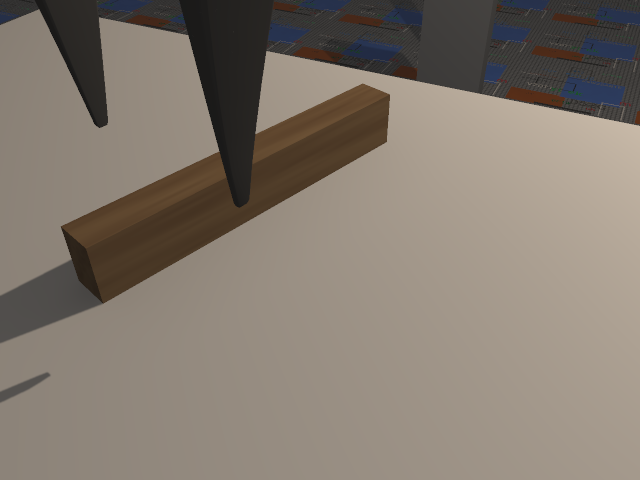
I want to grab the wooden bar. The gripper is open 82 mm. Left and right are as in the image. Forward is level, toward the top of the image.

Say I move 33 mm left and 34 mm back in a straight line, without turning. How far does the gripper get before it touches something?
All the way
